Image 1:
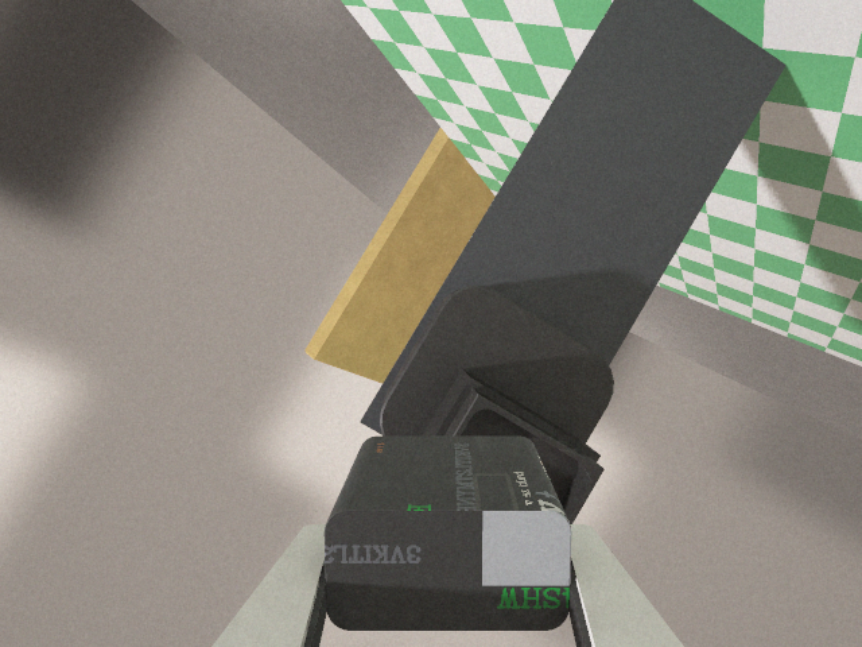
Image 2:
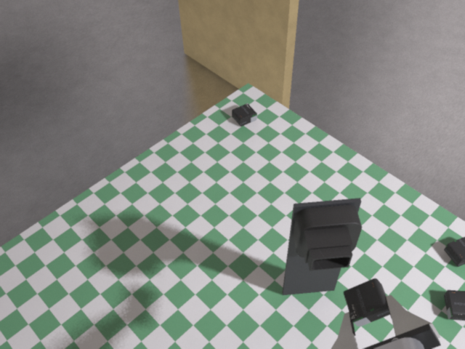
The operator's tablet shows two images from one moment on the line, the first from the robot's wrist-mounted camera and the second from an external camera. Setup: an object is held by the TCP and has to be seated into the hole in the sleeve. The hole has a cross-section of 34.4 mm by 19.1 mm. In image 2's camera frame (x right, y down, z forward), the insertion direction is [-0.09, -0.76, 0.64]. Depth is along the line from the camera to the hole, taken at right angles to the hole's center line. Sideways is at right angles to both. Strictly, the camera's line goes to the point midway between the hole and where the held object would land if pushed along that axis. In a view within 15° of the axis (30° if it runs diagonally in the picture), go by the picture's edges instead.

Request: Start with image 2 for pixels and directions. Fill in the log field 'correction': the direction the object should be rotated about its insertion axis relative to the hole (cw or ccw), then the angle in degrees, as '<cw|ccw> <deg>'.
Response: cw 31
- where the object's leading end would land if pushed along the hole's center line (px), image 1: (438, 440)
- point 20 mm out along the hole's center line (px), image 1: (540, 501)

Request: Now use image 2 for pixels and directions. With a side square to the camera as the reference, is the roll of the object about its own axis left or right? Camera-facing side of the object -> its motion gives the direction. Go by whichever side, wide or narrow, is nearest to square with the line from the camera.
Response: left
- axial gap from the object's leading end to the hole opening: 0.0296 m
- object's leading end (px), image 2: (362, 288)
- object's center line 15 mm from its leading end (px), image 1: (447, 522)
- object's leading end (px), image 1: (447, 480)
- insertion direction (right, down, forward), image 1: [-0.08, -0.02, 1.00]
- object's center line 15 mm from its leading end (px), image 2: (367, 303)
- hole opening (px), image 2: (330, 263)
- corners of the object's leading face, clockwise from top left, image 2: (341, 291), (376, 277), (383, 286), (349, 300)
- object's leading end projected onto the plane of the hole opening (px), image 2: (354, 259)
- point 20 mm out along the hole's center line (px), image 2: (335, 283)

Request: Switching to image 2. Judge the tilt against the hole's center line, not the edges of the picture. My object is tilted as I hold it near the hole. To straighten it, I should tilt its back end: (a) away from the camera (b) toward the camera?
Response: a
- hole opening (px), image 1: (519, 471)
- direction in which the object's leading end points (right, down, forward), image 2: [-0.10, -0.67, 0.73]

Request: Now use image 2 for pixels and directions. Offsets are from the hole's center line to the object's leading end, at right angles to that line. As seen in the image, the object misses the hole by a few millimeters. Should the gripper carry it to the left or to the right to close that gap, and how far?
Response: To the left, 21.5 mm

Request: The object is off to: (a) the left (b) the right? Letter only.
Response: b
